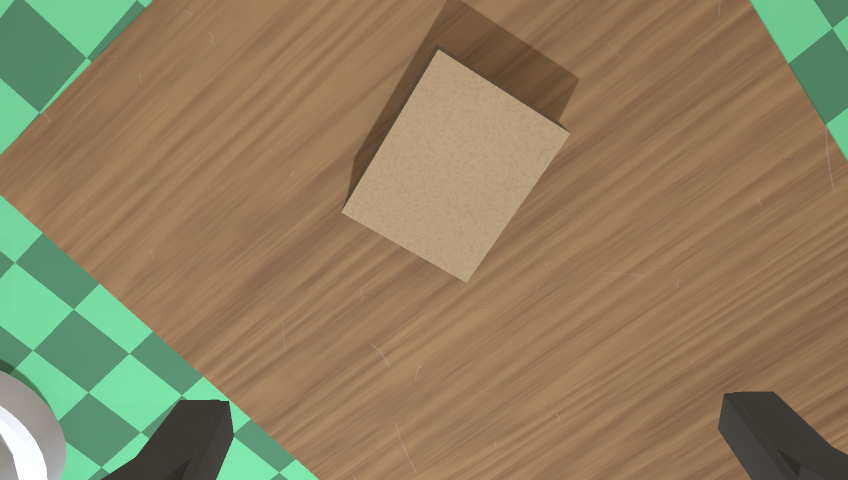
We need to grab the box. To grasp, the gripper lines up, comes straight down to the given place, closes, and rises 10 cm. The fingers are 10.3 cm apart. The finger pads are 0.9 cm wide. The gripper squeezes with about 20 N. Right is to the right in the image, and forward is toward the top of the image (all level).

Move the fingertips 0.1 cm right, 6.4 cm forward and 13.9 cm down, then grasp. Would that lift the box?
No.

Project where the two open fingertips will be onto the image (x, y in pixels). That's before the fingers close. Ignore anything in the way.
(317, 46) and (592, 41)

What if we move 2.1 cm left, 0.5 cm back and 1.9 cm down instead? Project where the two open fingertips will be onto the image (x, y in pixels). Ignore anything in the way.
(169, 386) and (595, 380)
